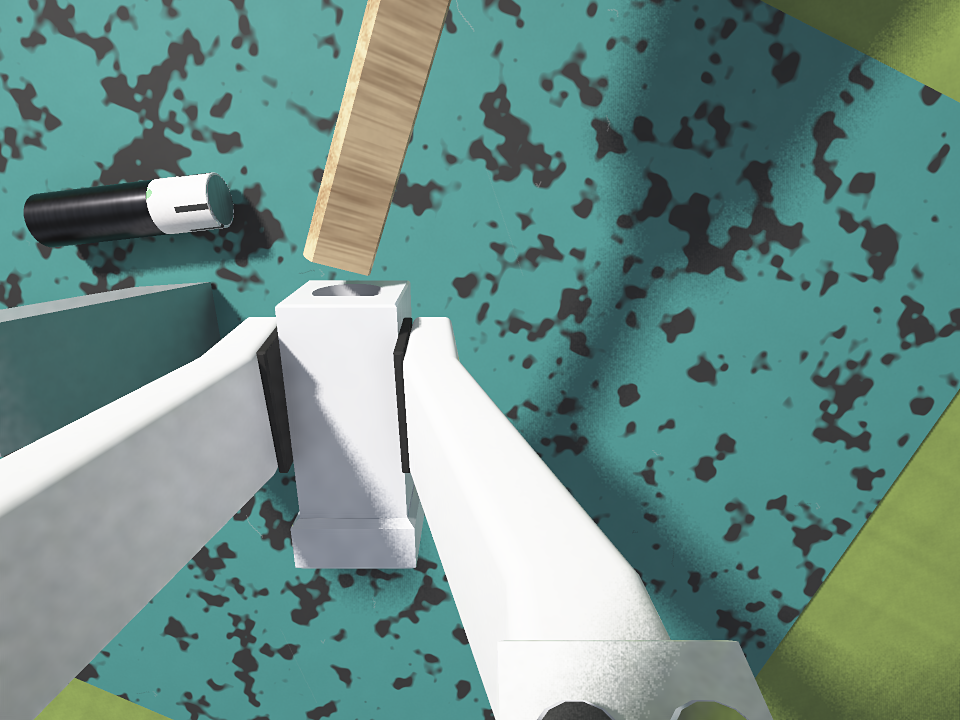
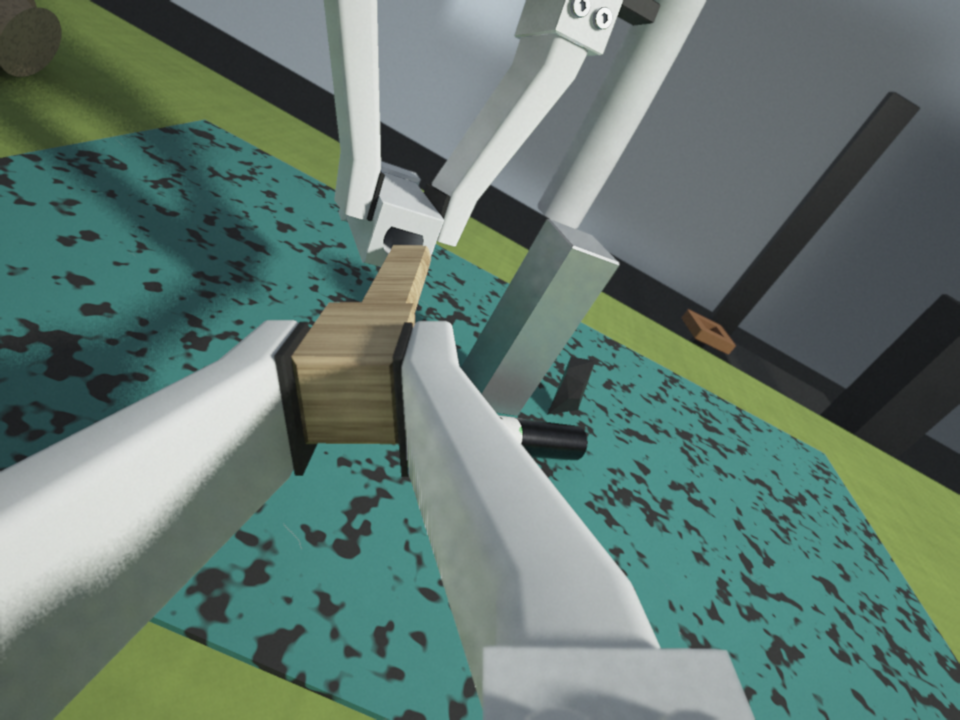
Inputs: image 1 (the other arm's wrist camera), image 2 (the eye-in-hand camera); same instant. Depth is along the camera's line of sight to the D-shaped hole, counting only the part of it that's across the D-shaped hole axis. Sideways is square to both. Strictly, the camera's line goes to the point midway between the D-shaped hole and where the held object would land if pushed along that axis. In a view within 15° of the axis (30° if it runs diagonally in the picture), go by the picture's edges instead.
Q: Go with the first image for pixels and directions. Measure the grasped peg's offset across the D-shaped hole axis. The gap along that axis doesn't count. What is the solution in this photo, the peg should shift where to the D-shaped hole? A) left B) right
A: B
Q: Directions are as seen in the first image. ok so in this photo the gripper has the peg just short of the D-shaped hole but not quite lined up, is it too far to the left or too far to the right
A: too far to the left
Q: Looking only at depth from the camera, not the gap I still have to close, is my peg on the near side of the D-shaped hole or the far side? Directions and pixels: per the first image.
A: It's on the far side.
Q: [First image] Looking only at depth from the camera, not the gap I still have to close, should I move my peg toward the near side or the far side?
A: Toward the near side.
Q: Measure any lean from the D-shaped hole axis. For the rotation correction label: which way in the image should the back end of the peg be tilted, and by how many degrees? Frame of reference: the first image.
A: Left, 19.2°
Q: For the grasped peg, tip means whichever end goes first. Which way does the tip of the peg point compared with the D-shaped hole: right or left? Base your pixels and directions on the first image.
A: Left
